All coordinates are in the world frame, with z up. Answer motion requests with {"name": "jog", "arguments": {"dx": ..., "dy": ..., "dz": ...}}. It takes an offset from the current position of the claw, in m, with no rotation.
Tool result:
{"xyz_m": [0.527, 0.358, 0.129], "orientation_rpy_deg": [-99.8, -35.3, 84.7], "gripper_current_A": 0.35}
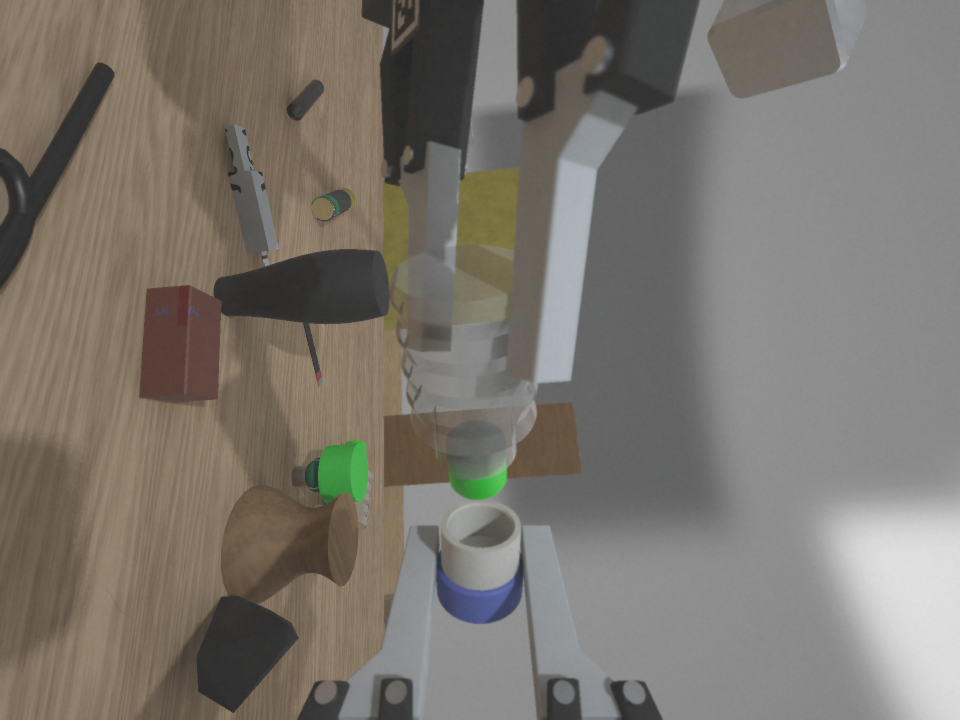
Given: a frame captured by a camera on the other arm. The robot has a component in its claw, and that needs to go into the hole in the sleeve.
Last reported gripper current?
0.35 A
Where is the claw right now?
[0.527, 0.358, 0.129]
